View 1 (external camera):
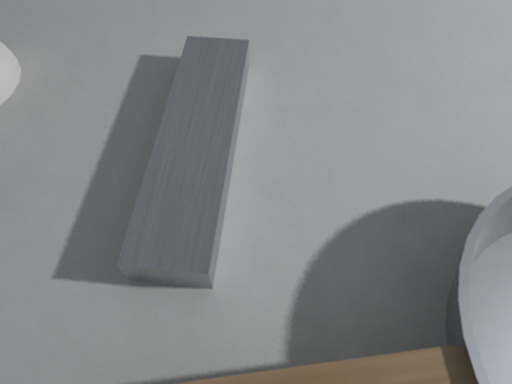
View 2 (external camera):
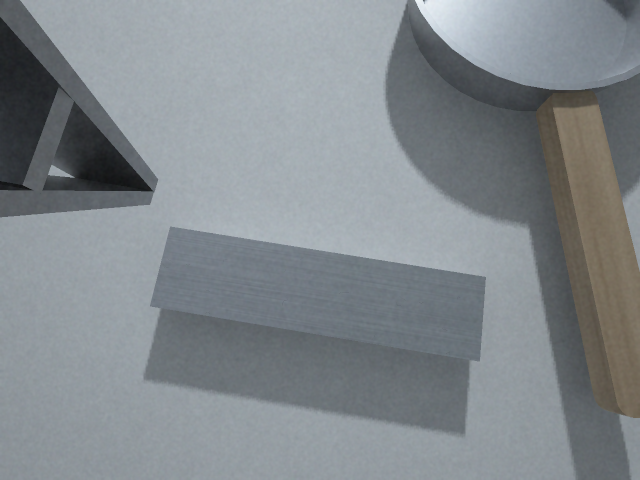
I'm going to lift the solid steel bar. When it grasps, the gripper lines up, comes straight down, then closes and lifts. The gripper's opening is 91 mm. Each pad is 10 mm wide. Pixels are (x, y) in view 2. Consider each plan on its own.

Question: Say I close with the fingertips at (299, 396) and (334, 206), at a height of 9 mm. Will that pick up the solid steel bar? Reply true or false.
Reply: true

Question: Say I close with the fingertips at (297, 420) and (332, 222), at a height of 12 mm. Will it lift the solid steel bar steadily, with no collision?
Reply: Yes

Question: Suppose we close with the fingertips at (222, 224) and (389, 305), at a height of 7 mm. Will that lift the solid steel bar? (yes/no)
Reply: no

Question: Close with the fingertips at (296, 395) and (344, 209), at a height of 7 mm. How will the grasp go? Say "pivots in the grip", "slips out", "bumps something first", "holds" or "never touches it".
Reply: holds

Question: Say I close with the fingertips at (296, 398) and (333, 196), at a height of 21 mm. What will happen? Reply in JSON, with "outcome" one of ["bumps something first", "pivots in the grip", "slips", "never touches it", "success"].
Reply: {"outcome": "never touches it"}

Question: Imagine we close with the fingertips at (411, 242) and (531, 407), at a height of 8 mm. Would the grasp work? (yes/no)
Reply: no

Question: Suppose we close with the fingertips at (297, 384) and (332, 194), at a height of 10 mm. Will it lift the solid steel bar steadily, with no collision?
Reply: Yes.

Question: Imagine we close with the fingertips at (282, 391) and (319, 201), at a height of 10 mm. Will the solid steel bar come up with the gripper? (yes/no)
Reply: yes

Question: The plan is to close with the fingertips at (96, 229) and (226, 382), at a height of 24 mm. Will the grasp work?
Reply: No

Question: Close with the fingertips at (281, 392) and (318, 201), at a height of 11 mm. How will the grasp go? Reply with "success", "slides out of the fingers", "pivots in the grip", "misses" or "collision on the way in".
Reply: success
